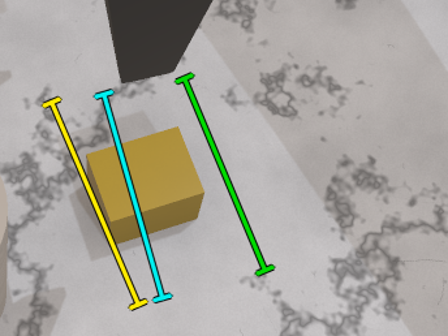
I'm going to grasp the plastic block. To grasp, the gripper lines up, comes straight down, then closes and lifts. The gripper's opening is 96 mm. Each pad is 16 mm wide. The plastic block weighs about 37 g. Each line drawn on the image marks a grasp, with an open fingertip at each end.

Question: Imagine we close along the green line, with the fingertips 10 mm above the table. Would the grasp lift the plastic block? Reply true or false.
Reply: false
